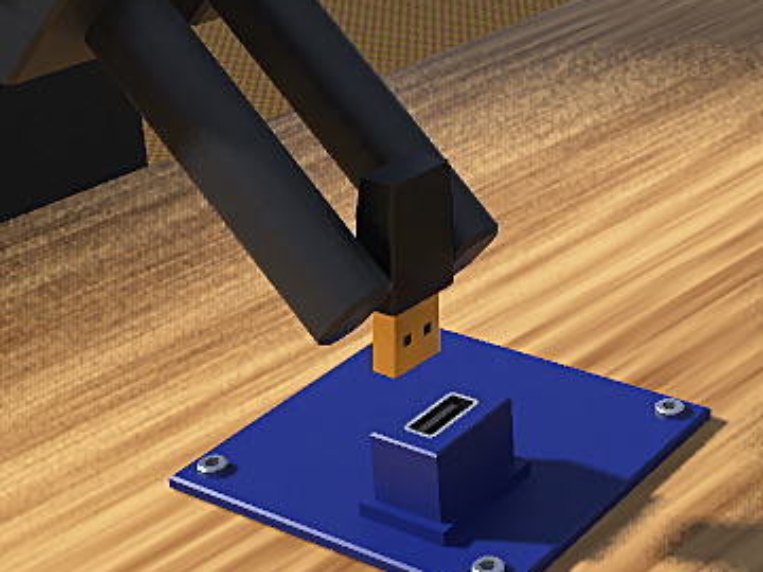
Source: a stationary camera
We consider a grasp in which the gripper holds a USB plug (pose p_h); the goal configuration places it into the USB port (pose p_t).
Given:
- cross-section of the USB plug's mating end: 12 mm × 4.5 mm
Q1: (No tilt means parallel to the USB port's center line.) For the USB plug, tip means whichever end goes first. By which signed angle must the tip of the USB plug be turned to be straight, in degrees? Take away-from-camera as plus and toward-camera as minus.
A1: +2°
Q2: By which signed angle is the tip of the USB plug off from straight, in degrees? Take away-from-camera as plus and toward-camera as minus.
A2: -2°
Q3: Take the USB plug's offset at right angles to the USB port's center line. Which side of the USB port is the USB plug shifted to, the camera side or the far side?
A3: The camera side, 4 mm.
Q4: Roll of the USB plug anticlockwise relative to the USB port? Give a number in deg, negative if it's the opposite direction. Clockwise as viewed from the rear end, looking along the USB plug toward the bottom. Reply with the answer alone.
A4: 0
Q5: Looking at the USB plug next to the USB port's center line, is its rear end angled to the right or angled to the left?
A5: right
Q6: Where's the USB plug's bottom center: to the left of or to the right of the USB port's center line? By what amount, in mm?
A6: left, 5 mm
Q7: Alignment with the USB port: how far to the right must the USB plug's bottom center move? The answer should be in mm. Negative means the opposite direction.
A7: 5
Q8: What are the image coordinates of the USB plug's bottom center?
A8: (406, 362)
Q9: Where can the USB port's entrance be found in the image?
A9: (441, 414)
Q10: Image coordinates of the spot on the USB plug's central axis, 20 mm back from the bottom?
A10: (405, 249)
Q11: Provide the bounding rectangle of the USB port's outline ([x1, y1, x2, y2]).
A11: [407, 394, 475, 435]
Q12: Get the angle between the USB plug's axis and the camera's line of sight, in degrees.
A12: 63 degrees
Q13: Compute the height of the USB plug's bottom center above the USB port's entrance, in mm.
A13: 13 mm
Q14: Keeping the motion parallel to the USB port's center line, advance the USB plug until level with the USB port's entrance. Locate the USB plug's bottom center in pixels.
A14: (411, 430)
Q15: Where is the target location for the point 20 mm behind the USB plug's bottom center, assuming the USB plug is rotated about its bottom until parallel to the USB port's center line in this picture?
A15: (398, 251)
